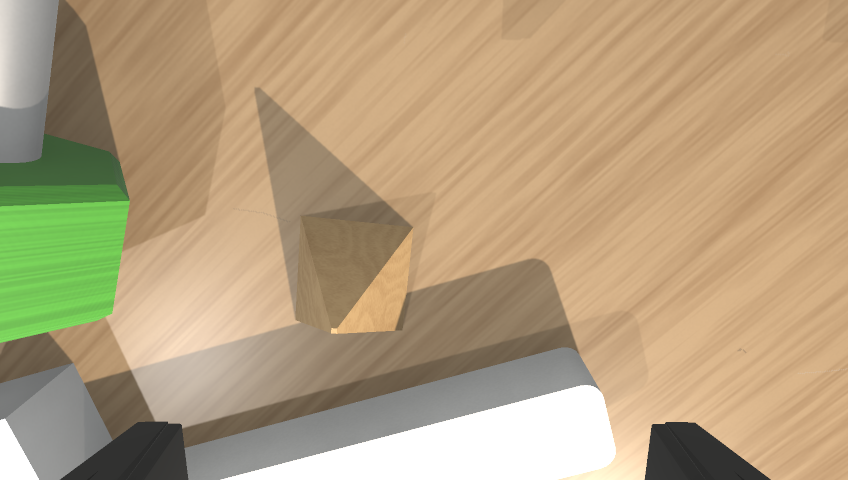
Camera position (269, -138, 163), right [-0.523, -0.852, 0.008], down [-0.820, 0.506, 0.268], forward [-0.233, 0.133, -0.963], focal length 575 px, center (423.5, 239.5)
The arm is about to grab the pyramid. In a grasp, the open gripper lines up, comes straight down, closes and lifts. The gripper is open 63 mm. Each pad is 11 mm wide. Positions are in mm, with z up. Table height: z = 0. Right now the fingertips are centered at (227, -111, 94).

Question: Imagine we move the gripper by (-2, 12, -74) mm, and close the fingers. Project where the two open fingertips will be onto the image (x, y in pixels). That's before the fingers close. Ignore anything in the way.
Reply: (266, 305) and (503, 305)

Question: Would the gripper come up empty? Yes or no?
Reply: No
